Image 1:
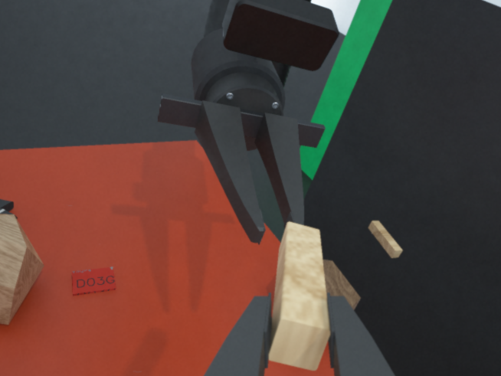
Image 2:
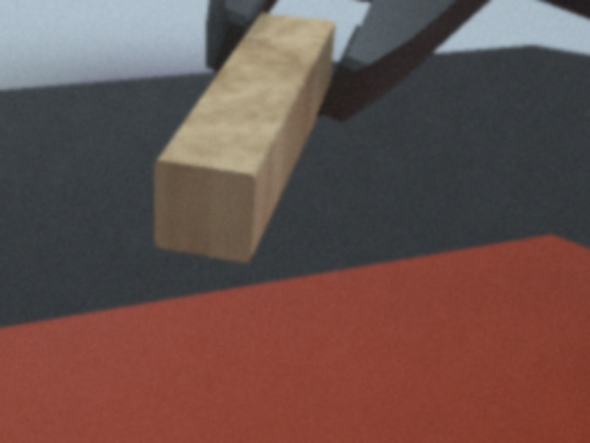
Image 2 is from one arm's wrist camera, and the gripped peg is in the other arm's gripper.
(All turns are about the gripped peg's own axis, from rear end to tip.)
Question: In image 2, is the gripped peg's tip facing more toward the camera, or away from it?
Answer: Toward
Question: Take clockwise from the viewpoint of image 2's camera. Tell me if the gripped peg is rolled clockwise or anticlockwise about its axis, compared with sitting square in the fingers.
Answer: Anticlockwise
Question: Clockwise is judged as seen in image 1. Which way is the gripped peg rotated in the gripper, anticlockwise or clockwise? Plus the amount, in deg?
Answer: 16° clockwise
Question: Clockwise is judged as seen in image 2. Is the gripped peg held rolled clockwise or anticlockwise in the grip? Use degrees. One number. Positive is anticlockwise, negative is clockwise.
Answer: 16
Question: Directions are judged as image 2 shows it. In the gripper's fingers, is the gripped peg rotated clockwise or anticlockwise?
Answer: Anticlockwise
